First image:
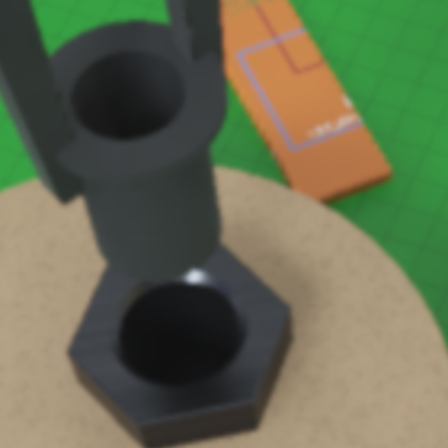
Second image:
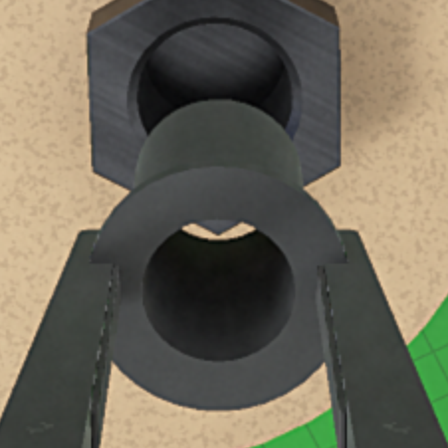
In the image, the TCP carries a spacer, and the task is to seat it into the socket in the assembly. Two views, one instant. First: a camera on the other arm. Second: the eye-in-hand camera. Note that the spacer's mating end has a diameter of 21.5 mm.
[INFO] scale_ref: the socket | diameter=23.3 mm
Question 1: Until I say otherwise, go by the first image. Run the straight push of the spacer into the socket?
Yes. It's lined up and straight, so push it straight in.
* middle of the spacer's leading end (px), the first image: (158, 228)
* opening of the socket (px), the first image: (178, 327)
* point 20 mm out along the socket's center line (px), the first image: (164, 266)
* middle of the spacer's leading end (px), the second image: (218, 178)
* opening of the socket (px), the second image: (214, 101)
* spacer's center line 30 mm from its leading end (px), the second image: (218, 282)
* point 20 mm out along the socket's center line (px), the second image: (214, 151)
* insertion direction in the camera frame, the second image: [0.00, -0.21, 0.98]
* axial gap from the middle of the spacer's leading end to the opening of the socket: 30.0 mm
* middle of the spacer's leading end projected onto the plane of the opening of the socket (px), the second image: (218, 100)
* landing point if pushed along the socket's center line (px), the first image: (180, 325)
